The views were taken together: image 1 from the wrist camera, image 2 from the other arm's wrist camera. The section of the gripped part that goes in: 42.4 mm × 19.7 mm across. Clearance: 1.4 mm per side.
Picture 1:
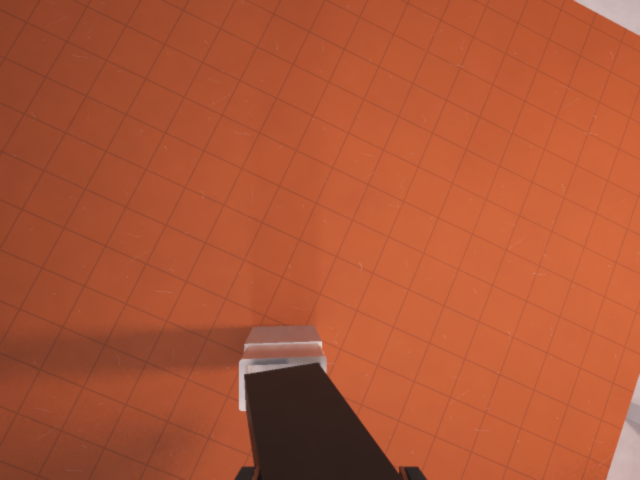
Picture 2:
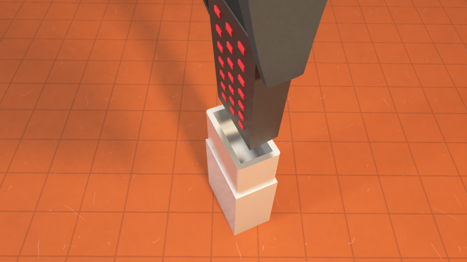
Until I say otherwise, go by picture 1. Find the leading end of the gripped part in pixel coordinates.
[282, 384]
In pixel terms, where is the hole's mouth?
[283, 383]
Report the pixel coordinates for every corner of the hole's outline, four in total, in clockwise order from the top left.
[245, 365], [320, 362], [320, 400], [245, 404]
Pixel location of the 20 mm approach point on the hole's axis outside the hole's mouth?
[283, 395]
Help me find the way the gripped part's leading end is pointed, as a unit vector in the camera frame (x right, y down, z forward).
[-0.29, -0.04, 0.96]
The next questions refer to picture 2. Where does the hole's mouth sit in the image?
[241, 131]
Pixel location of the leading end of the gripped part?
[247, 116]
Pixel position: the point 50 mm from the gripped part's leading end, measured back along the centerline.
[249, 72]
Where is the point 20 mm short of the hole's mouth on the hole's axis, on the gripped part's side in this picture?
[242, 111]
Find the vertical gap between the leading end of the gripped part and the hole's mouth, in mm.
13.2 mm
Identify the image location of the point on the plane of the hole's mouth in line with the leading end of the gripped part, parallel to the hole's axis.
[246, 129]
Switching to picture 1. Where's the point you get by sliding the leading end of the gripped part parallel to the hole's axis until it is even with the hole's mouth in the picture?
[282, 377]
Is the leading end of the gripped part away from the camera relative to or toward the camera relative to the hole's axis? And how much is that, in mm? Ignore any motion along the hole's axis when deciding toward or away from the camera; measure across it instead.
toward, 3.5 mm
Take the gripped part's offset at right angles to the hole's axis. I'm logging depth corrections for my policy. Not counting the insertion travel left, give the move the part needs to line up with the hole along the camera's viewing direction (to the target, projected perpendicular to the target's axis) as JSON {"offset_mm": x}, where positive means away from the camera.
{"offset_mm": 3.5}
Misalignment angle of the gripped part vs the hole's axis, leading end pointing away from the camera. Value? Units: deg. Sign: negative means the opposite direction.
-7
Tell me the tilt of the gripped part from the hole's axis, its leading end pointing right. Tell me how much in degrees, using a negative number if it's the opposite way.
-11
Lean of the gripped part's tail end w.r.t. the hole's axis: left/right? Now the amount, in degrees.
right, 11 degrees
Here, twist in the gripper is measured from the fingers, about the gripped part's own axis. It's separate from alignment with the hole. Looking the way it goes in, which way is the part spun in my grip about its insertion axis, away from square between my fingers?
Counterclockwise
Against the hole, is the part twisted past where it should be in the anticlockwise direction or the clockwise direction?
anticlockwise
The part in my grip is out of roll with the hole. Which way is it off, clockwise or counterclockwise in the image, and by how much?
Counterclockwise, by 3°.
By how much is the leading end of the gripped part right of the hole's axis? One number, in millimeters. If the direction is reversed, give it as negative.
-0.4
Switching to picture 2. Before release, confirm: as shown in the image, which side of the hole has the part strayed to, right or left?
Right
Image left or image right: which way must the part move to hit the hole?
Image left
